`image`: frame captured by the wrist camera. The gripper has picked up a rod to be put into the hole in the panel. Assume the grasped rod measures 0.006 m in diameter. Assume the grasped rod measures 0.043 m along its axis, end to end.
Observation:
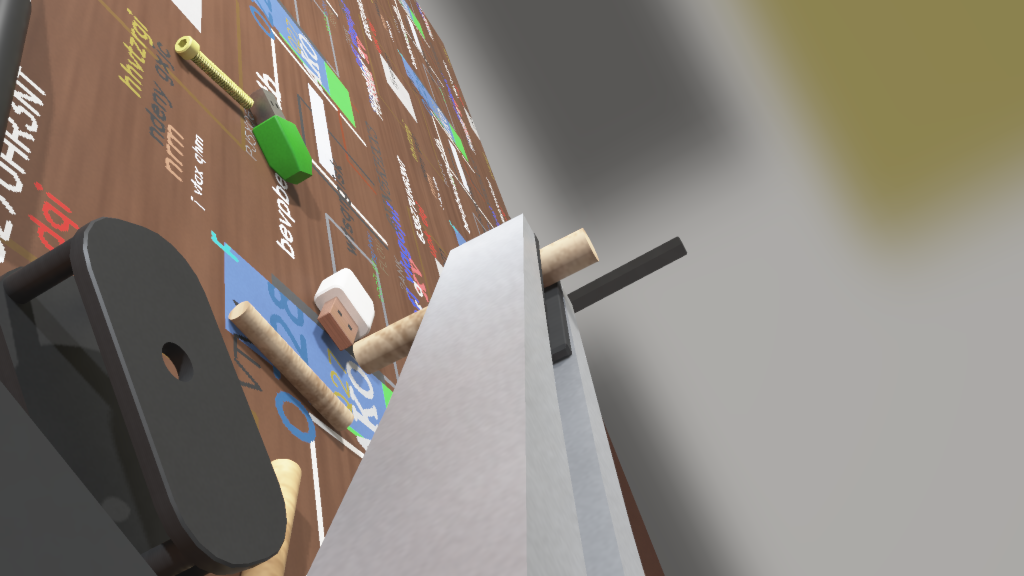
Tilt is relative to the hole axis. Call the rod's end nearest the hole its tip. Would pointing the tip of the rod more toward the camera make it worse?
No
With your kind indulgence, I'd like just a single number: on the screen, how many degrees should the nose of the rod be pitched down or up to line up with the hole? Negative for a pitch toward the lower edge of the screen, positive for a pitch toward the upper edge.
-2°
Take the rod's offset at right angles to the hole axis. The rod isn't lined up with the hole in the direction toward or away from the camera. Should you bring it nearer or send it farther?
Nearer
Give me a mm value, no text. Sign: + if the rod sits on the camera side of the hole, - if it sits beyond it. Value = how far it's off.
-11.9
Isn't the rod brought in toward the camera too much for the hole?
No
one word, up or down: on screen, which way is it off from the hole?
down
